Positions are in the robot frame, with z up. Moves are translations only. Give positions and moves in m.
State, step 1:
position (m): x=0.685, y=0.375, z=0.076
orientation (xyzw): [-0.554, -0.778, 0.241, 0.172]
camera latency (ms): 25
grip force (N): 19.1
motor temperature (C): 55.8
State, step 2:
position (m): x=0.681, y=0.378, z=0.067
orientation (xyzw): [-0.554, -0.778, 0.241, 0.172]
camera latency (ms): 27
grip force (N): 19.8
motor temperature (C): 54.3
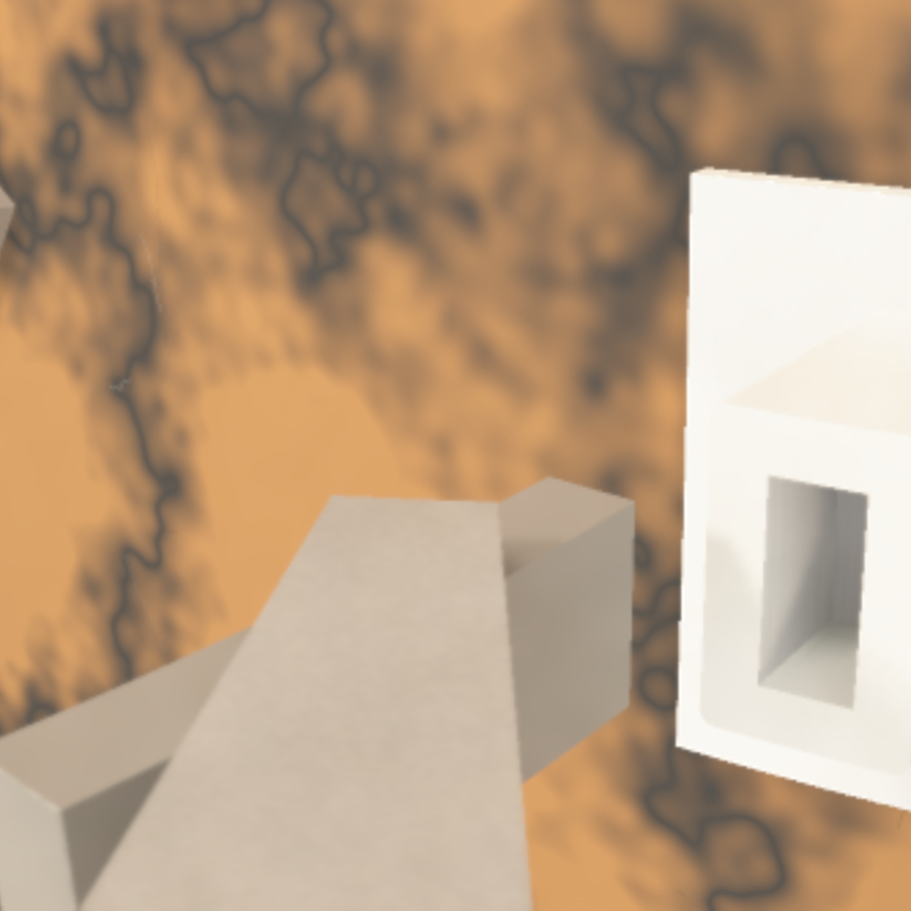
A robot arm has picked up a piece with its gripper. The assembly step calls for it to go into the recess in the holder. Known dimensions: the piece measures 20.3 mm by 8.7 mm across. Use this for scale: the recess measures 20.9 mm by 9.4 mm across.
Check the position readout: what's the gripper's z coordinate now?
0.067 m
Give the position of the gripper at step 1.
x=0.685, y=0.375, z=0.076
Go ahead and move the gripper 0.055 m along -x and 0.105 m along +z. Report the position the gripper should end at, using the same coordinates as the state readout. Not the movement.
x=0.626, y=0.378, z=0.172
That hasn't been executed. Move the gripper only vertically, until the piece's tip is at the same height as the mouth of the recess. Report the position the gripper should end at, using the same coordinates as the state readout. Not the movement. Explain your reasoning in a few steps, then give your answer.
Now at x=0.681, y=0.378, z=0.067
Move by x=0.000, y=0.000, z=-0.009
x: 0.681 + 0.000 = 0.681
y: 0.378 + 0.000 = 0.378
z: 0.067 - 0.009 = 0.058
Final answer: x=0.681, y=0.378, z=0.058
